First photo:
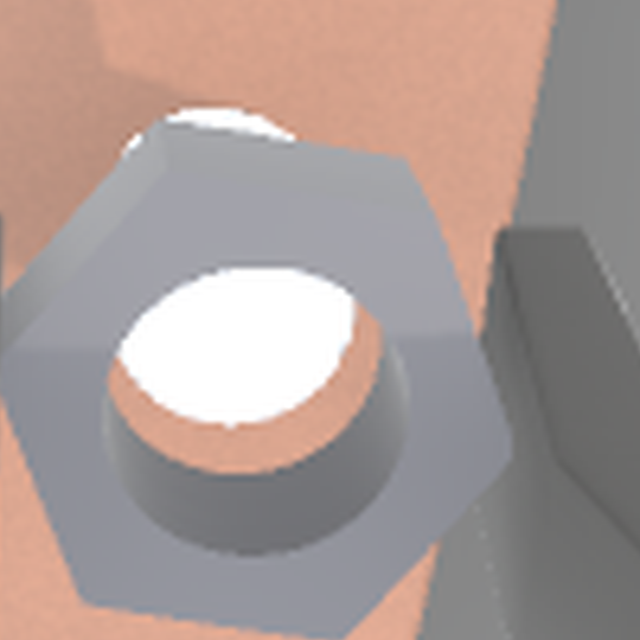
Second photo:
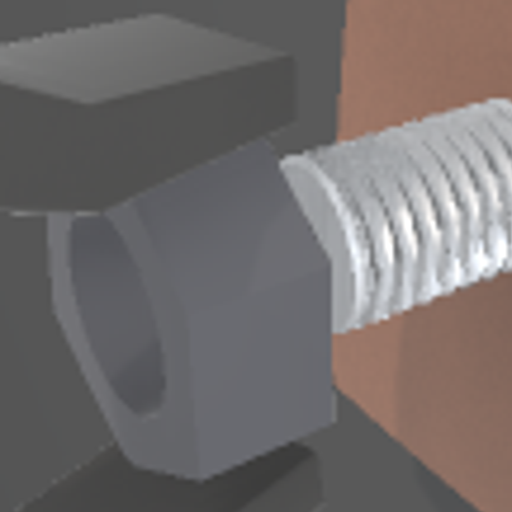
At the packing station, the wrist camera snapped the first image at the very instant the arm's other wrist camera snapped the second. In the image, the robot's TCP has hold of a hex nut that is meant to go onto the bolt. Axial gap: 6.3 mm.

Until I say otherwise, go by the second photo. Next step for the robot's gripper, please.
It's lined up and straight, so push it straight on.

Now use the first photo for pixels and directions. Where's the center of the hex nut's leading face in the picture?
[241, 341]

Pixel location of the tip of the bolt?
[232, 310]

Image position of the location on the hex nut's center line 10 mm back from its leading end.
[252, 394]

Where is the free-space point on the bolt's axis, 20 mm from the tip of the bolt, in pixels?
[255, 412]

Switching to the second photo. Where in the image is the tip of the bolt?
[308, 248]

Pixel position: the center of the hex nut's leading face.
[250, 267]

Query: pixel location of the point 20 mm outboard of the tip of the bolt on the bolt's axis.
[112, 314]

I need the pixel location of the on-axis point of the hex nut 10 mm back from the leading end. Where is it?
[151, 300]

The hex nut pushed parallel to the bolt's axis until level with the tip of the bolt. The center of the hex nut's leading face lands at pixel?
[309, 247]

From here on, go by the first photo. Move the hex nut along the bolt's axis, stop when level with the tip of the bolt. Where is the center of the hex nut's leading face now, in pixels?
[234, 312]
